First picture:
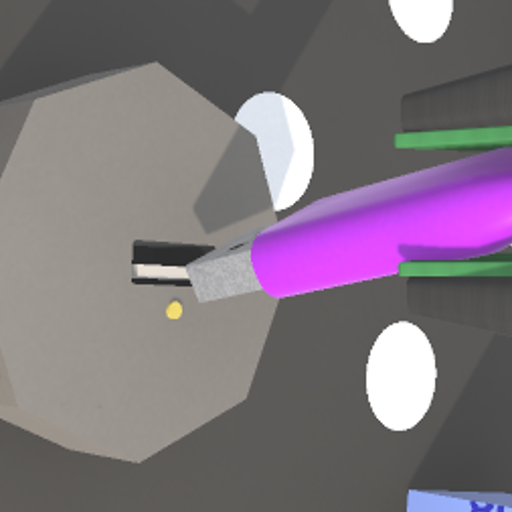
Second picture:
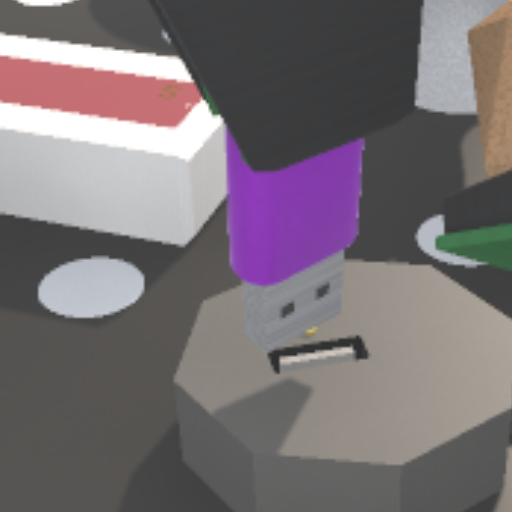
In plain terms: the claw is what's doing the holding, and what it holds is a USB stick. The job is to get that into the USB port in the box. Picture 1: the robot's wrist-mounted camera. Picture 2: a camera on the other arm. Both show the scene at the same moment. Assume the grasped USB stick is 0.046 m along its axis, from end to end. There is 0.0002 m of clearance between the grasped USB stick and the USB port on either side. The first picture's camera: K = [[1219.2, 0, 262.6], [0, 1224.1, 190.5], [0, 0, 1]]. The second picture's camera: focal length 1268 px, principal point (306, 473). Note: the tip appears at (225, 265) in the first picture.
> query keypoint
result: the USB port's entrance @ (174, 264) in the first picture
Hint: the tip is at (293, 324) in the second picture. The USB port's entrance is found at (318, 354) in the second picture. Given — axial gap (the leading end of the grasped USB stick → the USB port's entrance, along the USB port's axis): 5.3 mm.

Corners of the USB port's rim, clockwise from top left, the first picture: (132, 239), (216, 245), (214, 287), (130, 283)
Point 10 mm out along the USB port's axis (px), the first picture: (232, 264)
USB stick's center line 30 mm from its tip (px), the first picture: (430, 214)
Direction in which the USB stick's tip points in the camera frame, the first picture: [-0.68, 0.21, 0.70]
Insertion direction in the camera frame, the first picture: [-0.69, 0.04, 0.72]
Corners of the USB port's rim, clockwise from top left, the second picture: (266, 350), (360, 335), (370, 357), (274, 373)
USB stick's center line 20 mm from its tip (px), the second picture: (295, 195)
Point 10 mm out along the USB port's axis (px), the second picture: (317, 288)
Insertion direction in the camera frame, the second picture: [0.02, 0.74, 0.67]
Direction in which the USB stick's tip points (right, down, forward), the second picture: [-0.02, 0.62, 0.78]
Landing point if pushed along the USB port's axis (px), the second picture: (294, 358)
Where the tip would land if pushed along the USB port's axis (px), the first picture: (195, 265)
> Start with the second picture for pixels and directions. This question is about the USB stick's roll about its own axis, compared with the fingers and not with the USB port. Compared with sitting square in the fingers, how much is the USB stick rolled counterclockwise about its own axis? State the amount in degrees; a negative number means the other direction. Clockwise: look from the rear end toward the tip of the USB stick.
19
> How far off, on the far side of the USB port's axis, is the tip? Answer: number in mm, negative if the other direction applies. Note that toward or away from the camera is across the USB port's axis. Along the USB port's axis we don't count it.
-0.7
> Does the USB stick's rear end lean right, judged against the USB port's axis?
Yes
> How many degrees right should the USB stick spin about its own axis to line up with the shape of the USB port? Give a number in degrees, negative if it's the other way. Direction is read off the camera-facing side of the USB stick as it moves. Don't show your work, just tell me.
-25
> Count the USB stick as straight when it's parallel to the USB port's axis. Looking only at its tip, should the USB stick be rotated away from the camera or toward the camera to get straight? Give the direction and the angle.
Toward the camera, 9°
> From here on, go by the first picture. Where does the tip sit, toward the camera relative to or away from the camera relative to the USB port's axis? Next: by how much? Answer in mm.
Away, 3.1 mm
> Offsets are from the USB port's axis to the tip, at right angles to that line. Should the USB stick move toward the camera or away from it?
toward
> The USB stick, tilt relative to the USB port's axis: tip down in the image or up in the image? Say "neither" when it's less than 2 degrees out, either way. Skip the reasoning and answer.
Down
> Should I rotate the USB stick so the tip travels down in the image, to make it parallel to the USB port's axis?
No
